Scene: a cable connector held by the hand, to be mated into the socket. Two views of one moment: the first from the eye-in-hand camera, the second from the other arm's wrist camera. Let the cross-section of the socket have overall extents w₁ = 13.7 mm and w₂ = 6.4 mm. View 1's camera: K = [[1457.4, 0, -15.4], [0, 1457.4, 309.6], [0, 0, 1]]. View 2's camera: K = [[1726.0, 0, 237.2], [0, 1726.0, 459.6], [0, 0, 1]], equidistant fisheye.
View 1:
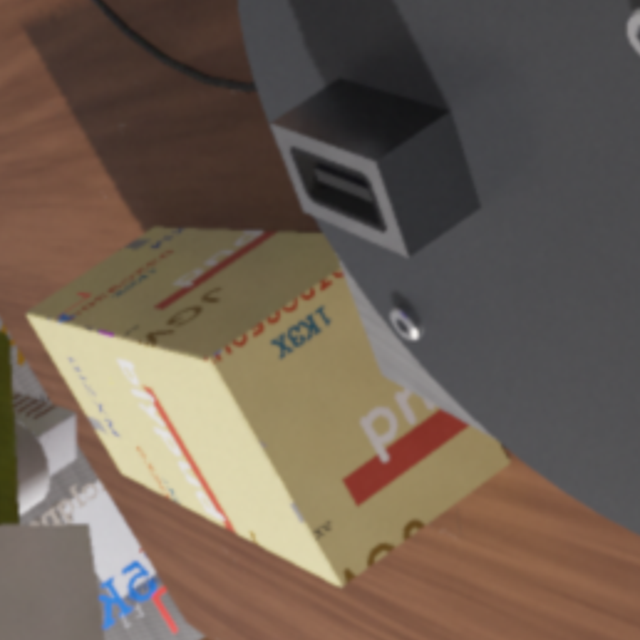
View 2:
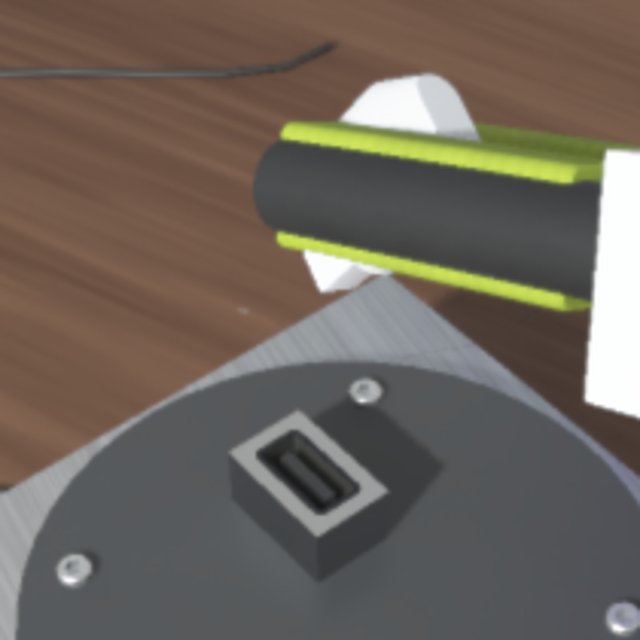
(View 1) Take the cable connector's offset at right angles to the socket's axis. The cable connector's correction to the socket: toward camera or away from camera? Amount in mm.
Away from camera, 3 mm.
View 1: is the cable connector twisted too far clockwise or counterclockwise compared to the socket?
clockwise
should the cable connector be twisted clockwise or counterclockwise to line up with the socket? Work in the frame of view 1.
counterclockwise
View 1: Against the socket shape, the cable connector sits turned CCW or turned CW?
CW
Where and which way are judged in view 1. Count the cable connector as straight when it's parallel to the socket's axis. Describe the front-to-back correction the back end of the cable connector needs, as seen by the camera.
Leaning away from the camera
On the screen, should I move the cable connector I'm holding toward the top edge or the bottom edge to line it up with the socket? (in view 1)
top
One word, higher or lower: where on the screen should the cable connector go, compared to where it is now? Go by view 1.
higher
